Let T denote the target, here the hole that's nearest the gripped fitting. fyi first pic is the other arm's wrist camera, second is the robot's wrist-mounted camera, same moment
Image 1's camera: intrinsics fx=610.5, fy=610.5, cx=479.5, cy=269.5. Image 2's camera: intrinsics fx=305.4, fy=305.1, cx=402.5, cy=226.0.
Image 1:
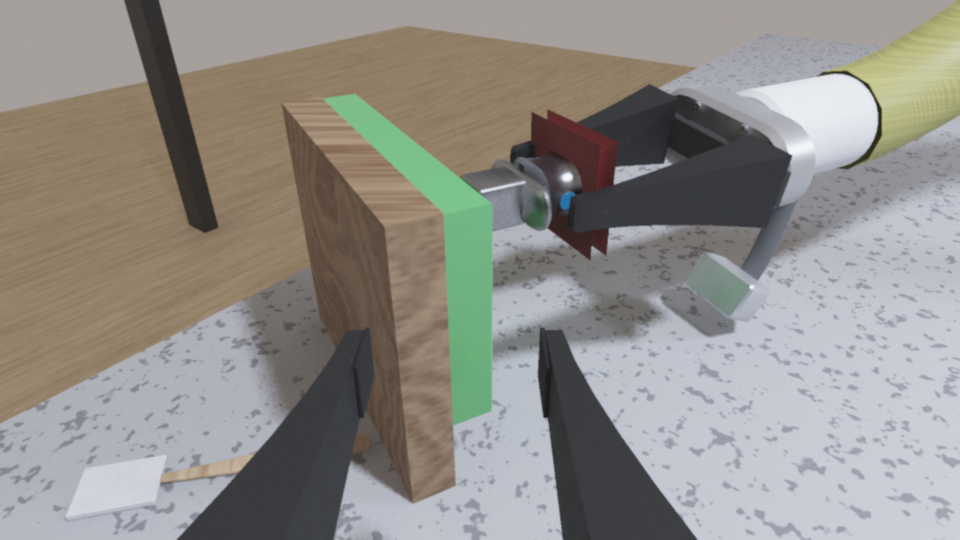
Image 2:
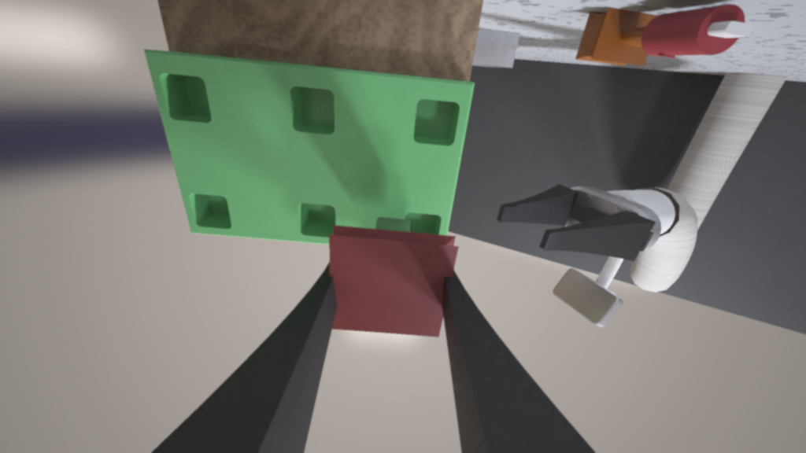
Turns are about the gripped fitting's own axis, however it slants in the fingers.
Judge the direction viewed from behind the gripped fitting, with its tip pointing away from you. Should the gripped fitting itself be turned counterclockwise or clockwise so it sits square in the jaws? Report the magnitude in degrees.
Counterclockwise, 6°

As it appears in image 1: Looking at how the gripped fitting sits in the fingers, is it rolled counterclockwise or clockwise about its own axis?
Counterclockwise

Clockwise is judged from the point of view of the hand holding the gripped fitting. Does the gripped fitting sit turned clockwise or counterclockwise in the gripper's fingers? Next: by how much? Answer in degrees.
Clockwise, 6°

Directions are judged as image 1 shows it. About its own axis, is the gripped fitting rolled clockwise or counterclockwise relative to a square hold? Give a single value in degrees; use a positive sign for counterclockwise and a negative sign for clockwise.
6
